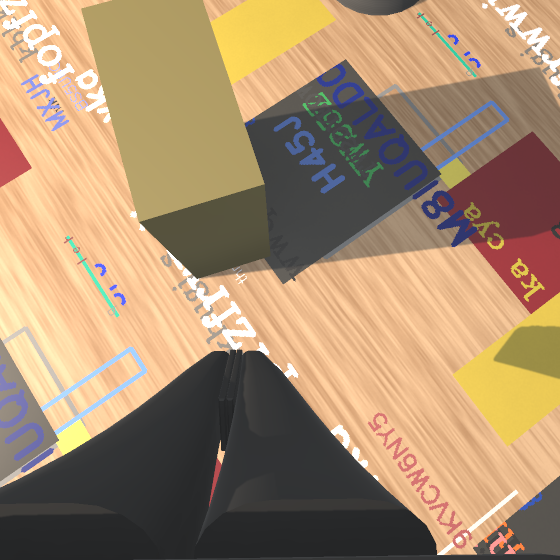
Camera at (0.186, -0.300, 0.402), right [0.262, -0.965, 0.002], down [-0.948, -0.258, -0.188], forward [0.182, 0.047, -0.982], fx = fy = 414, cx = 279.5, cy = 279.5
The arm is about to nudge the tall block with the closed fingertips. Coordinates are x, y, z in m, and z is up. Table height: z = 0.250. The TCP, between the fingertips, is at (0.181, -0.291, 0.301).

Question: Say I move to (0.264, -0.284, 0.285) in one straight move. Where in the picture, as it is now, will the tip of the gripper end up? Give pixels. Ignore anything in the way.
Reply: (295, 100)

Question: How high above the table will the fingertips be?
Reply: 0.035 m

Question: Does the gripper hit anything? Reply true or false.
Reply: true

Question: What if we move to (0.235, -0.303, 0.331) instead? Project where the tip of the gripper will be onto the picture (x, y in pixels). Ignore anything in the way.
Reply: (362, 107)

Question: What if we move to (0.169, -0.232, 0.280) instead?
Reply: (38, 354)

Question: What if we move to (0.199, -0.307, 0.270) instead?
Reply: (313, 324)

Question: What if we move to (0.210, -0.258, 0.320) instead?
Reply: (114, 192)

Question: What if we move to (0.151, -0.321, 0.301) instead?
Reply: (329, 540)

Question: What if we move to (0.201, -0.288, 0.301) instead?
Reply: (248, 289)

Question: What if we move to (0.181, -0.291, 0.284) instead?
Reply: (243, 369)

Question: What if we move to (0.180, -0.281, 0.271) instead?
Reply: (214, 363)
